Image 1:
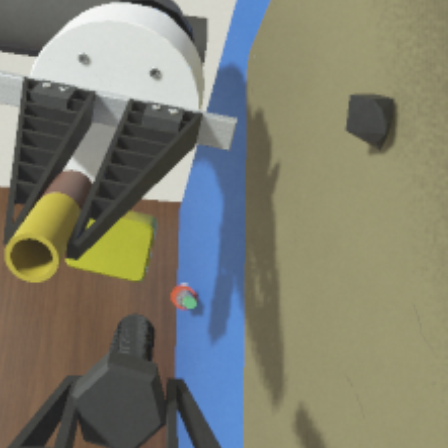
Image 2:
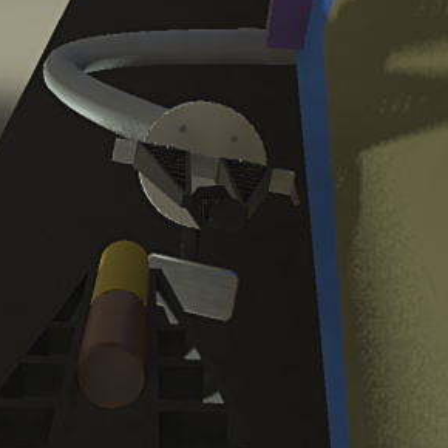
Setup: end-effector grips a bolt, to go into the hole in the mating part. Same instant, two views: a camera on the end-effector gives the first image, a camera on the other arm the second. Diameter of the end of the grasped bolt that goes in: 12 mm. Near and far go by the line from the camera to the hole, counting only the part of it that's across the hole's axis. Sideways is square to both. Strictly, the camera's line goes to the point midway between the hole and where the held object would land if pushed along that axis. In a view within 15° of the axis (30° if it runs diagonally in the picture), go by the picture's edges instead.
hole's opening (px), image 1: (31, 258)
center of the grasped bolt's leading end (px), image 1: (135, 332)
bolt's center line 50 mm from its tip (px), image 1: (120, 404)
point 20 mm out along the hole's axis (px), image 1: (10, 292)
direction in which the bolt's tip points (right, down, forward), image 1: [0.04, -0.09, 1.00]
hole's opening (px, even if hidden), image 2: (124, 263)
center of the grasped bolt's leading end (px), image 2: (228, 215)
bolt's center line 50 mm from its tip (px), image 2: (211, 207)
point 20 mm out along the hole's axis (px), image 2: (127, 239)
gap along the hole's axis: 1.6 mm
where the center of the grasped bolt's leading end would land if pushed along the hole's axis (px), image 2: (229, 217)
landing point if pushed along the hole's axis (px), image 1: (135, 329)
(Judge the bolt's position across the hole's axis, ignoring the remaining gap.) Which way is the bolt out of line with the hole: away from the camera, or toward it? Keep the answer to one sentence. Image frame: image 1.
It is out of line away from the camera.
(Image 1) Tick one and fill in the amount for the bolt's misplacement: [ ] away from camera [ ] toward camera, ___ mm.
Away from camera, 10.1 mm
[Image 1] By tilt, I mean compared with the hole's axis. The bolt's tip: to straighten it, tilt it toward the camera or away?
Toward, by 16°.
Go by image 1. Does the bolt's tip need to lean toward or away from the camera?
It needs to lean toward the camera.
